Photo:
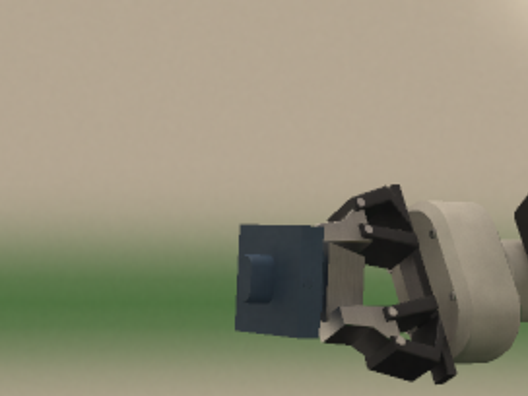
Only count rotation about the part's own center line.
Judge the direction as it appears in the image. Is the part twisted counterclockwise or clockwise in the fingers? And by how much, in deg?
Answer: Clockwise, 27 degrees
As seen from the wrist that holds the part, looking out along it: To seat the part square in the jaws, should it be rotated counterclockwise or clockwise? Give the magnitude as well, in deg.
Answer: Clockwise, 27 degrees
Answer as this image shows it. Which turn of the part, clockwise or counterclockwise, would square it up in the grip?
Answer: Counterclockwise
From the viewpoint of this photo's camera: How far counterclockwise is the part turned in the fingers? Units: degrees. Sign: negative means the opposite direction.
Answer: -27
